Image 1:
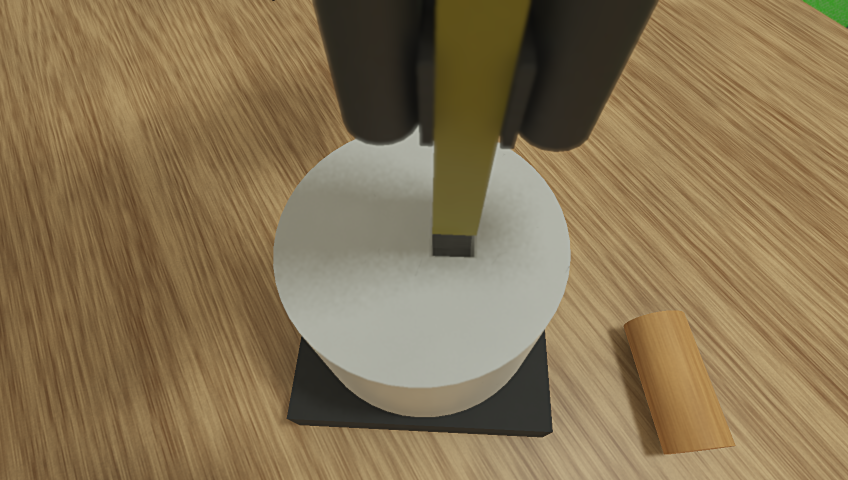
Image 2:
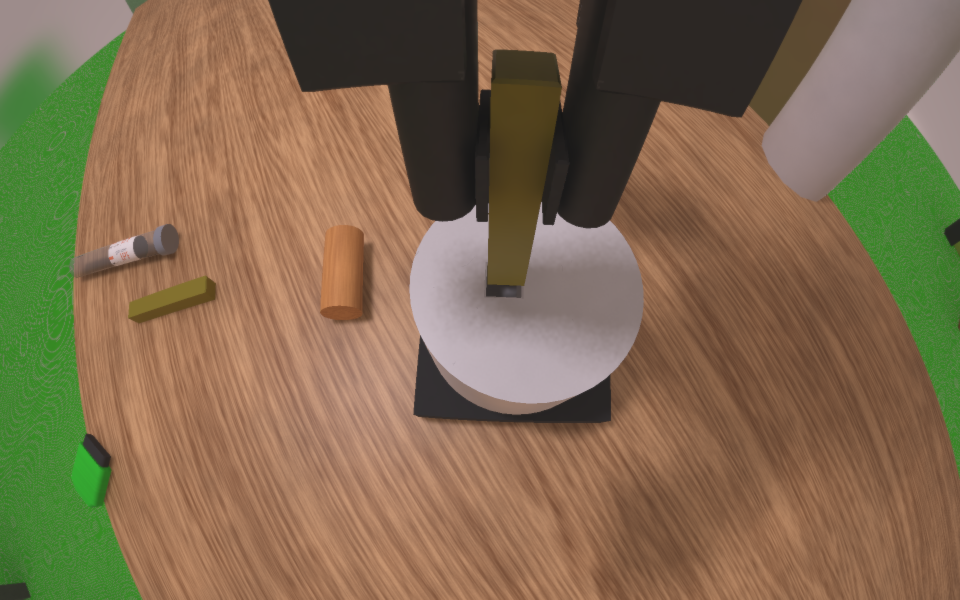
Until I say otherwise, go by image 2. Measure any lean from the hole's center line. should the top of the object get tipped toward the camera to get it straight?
yes
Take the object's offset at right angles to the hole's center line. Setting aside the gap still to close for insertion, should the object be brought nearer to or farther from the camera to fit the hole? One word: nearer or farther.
farther
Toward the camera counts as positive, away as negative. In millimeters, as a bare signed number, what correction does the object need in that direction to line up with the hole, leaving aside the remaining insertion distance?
-1
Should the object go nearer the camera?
No
